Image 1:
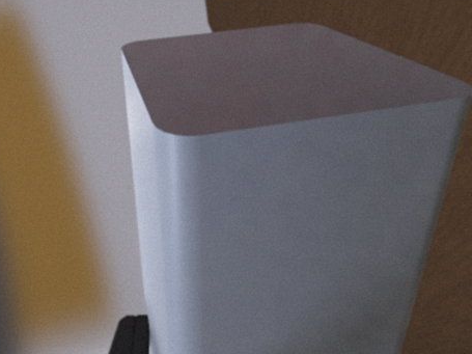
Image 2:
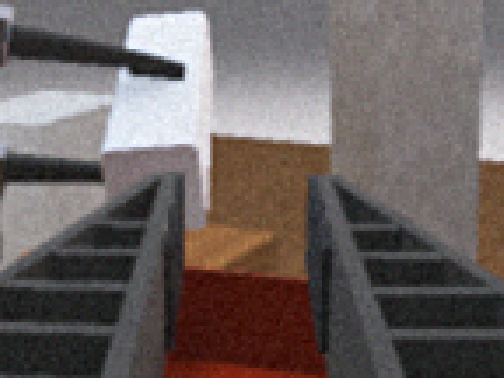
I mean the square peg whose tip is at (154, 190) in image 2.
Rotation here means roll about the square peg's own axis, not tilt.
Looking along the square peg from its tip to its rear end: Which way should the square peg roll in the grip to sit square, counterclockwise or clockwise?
clockwise
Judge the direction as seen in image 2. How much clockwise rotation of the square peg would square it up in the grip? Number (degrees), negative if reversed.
12
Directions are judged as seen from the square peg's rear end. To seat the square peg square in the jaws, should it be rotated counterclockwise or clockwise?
counterclockwise
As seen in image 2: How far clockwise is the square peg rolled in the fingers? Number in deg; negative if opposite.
-12
